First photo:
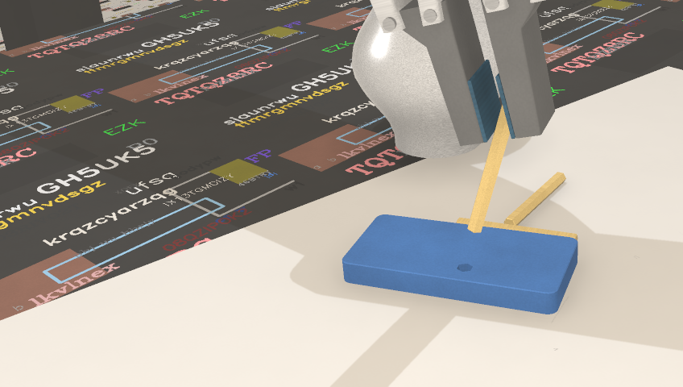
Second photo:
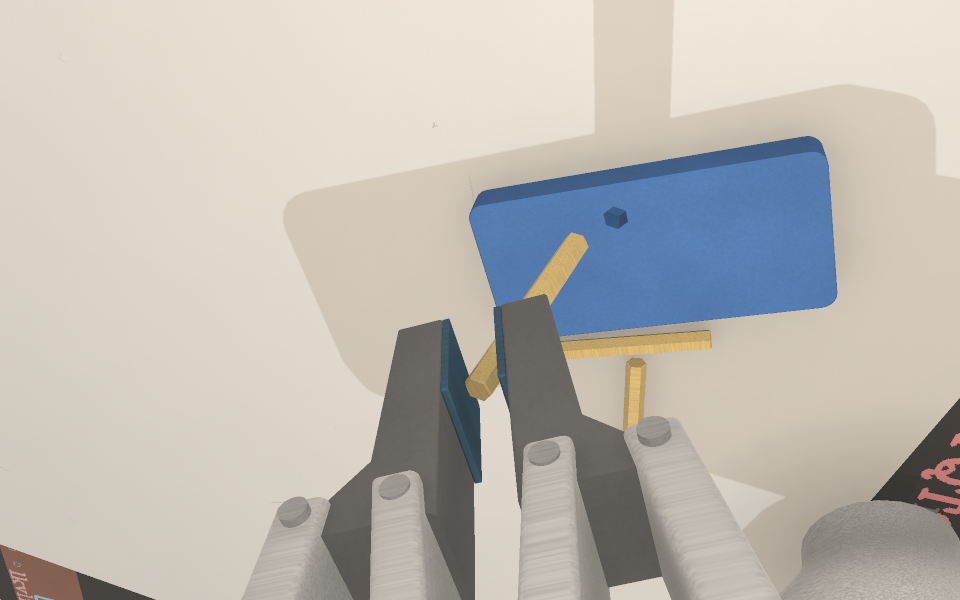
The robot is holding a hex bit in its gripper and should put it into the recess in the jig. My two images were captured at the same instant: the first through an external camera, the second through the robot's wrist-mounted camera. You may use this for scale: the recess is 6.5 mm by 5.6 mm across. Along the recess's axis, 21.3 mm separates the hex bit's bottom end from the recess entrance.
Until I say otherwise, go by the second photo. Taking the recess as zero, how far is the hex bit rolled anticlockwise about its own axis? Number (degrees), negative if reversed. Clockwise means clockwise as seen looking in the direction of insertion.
+11.4
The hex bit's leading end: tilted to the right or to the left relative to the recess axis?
right
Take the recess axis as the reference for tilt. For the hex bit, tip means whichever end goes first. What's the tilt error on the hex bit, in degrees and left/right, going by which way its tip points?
14.3° right
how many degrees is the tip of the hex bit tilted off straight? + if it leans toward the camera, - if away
+6.2°
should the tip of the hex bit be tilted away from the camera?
yes
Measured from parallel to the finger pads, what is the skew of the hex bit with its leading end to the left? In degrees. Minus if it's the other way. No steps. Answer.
-28.6
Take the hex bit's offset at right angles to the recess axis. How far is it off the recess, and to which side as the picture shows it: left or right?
8.1 mm to the left
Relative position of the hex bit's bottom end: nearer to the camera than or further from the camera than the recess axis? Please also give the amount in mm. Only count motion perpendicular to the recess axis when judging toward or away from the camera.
nearer, 3.6 mm
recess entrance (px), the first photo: (464, 267)
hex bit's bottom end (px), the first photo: (474, 229)
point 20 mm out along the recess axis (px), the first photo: (463, 222)
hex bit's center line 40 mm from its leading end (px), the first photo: (500, 136)
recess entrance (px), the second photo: (615, 217)
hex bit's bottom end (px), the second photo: (576, 242)
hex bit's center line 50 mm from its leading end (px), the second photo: (482, 381)
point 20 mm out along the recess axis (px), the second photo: (610, 258)
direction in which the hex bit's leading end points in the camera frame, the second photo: [0.44, -0.57, 0.69]
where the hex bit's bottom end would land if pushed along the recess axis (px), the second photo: (585, 200)
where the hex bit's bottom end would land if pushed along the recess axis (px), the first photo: (476, 277)
